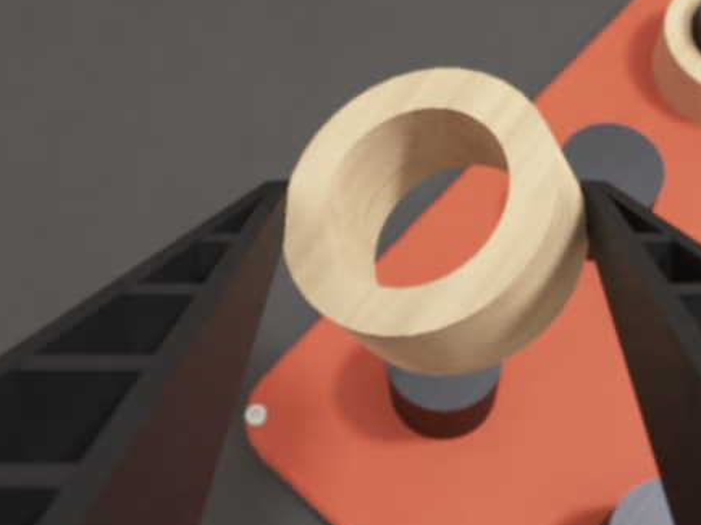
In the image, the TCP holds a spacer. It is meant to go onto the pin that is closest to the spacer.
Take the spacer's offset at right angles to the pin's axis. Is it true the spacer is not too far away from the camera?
Yes

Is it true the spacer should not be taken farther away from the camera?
No

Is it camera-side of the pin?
Yes.

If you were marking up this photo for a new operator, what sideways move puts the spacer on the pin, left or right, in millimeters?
Left, 1.6 mm

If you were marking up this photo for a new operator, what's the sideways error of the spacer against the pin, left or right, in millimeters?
Right, 1.6 mm

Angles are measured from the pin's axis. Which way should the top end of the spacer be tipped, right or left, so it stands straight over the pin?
It should be tipped right.

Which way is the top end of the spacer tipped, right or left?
It's tipped left.
